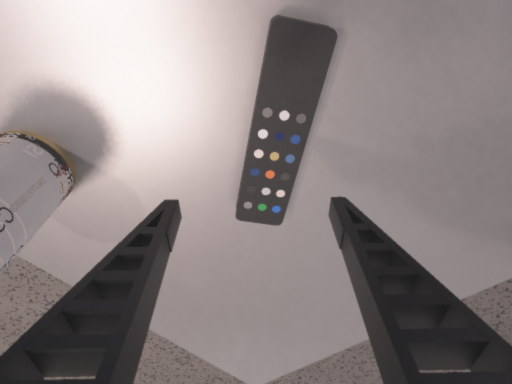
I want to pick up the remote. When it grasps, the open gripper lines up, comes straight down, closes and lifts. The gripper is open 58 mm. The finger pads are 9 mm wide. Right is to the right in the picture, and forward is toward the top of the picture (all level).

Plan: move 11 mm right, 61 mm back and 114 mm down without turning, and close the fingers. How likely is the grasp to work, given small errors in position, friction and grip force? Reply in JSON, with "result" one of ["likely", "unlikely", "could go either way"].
{"result": "could go either way"}

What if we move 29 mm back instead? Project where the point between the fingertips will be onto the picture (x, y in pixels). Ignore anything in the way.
(255, 259)

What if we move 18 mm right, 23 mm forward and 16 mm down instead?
(300, 136)

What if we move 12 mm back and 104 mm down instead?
(253, 131)

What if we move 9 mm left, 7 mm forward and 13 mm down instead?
(232, 176)

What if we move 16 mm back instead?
(255, 237)

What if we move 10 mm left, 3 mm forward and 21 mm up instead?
(224, 237)

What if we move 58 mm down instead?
(253, 143)
